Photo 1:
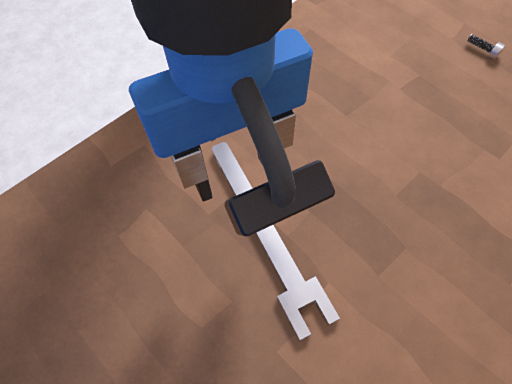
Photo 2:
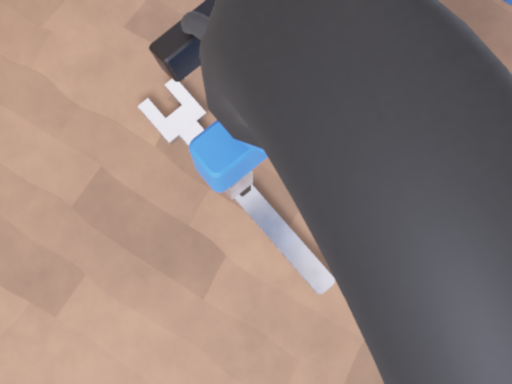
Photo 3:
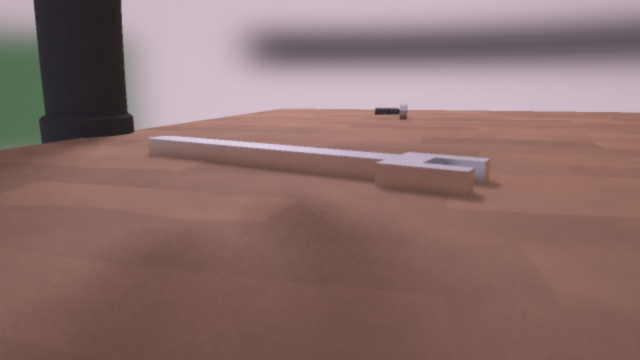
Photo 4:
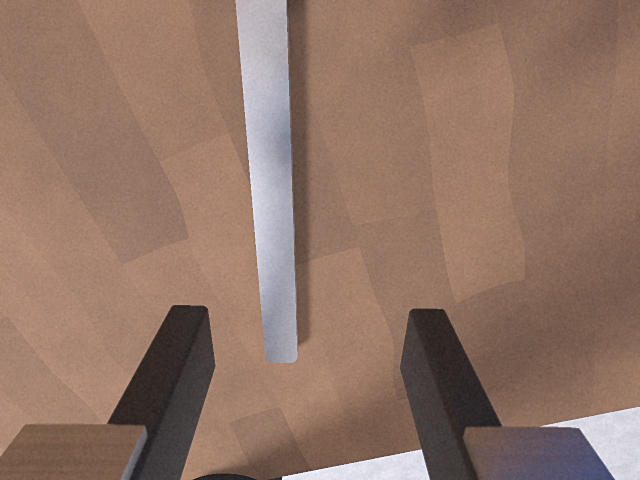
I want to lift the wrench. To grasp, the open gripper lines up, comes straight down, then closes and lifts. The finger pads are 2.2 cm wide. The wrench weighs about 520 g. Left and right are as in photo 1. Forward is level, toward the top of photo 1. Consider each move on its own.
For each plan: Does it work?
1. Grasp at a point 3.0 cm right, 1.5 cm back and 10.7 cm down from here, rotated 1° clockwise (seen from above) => Yes.
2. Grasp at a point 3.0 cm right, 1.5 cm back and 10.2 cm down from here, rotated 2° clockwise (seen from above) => Yes.
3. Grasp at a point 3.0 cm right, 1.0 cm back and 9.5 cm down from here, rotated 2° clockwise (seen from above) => No.
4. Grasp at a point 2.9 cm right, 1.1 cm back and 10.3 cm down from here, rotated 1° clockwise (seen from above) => Yes.
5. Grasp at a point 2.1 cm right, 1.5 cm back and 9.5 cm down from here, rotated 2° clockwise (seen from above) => No.
